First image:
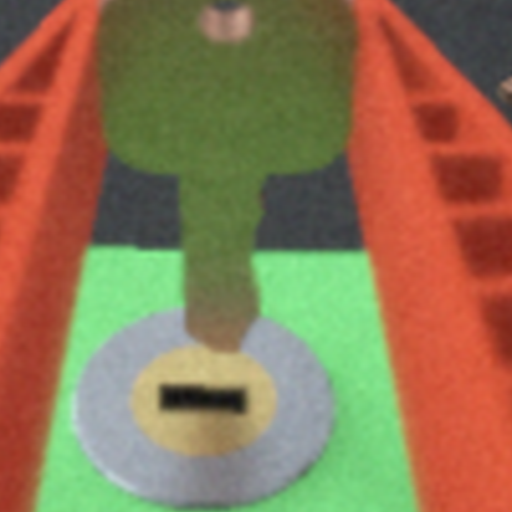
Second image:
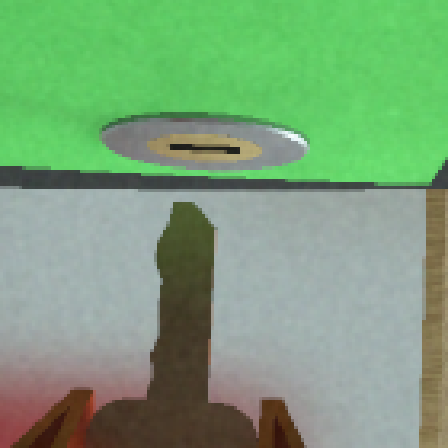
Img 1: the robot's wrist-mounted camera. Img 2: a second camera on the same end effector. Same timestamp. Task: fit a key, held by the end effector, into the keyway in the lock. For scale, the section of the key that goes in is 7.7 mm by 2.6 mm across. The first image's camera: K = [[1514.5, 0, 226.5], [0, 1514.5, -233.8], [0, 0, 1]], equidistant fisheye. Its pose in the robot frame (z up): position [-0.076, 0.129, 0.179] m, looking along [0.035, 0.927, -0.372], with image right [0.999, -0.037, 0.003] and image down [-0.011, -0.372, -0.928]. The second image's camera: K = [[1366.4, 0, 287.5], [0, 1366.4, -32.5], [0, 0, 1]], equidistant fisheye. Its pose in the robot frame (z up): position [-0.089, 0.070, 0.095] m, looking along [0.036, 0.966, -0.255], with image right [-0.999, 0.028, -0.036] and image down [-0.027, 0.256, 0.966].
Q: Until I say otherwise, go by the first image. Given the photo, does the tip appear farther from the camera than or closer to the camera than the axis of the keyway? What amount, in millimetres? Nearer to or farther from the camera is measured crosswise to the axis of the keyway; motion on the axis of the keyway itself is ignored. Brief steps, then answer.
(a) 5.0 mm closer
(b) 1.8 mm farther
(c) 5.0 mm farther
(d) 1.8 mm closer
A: The first image: tip at [227, 342], keyway at [203, 399]
The second image: tip at [184, 203], keyway at [204, 148]
Let g be the gap along the axis, d the offset away from the first image's camera, and s the offset to the right in the first image
s ≈ 2.2 mm
In the first image it looks 5.3 mm out along the axis: 0.61 g + 0.79 d - 0.01 s = 5.3
In the second image it looks 6.7 mm out along the axis: 0.97 g + 0.23 d + 0.02 s = 6.7
Solving: g = 6.4 mm, d = 1.8 mm
Answer: b

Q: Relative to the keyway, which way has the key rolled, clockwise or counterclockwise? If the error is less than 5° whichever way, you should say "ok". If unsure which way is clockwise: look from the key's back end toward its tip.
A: ok
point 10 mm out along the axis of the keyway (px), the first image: [202, 332]
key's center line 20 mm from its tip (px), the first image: [227, 190]
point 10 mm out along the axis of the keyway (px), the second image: [200, 230]
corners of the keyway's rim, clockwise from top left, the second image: [168, 143], [240, 146], [240, 153], [169, 149]
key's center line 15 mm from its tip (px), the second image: [178, 328]
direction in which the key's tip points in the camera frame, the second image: [0.03, -0.93, 0.36]
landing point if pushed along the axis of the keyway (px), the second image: [187, 150]
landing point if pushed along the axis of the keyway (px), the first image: [227, 385]

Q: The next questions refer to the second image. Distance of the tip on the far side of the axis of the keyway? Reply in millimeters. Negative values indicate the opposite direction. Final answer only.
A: 1.9

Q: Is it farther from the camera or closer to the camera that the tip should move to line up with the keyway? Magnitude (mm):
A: 1.9 mm closer
